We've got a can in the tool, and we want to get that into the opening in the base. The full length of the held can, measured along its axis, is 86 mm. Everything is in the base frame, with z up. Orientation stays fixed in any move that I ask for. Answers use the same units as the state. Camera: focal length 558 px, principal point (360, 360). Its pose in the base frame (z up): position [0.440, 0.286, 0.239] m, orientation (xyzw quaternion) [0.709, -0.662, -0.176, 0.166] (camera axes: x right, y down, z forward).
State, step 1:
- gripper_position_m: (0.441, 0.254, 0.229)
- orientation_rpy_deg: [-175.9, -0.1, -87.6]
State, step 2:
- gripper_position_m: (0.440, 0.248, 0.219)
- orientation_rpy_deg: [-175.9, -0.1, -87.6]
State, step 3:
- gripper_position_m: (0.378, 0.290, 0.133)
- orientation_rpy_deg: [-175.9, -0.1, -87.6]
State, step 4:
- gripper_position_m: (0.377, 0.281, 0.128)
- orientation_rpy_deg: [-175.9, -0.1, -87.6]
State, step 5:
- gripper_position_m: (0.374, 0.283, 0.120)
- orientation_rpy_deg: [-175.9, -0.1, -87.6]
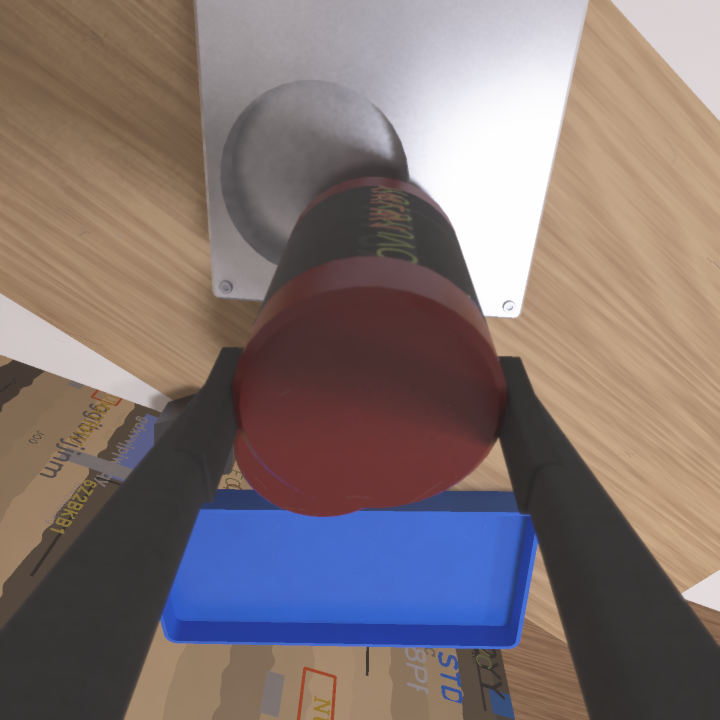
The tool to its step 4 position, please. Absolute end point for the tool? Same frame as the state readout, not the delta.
(0.377, 0.281, 0.128)

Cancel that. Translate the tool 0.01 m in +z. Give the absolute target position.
(0.374, 0.283, 0.130)
